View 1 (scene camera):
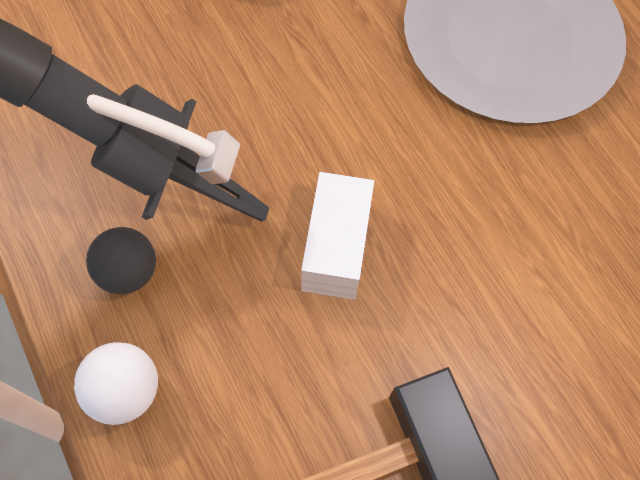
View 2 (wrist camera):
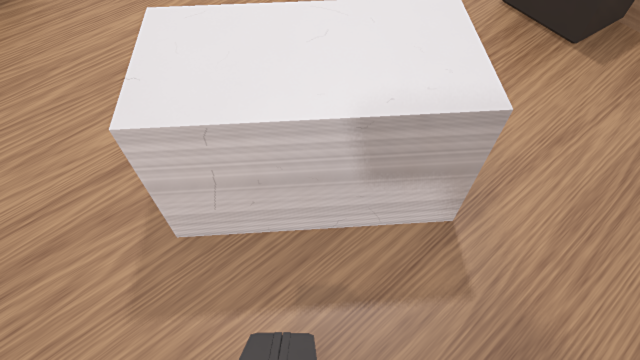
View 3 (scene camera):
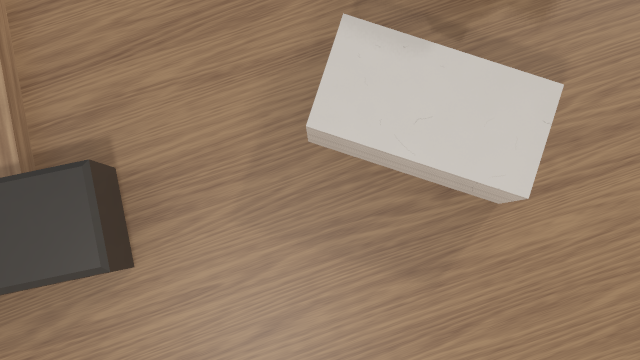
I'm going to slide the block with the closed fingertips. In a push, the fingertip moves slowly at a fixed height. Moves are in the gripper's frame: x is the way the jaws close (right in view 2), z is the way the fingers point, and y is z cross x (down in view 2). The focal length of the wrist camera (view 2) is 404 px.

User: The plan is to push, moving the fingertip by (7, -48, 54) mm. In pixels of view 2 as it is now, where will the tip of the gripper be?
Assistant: (314, 132)

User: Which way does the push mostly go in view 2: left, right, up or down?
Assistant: up

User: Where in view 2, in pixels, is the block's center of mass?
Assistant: (311, 122)

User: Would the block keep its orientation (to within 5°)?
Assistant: Yes
